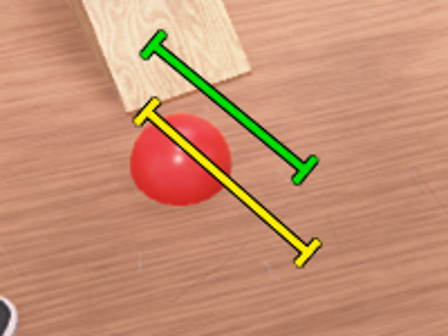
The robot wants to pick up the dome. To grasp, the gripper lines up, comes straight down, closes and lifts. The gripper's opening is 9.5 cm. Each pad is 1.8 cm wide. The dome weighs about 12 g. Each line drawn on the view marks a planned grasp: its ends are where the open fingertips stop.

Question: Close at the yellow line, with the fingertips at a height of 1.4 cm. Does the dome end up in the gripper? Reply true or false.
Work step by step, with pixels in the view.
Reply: Open fingertips: (146, 111) and (307, 252)
Way in: clear.
The fingers overlap it by 0.8 cm from their tips.
They meet a corner or a slope.
That's too steep for friction to hold.
Answer: false
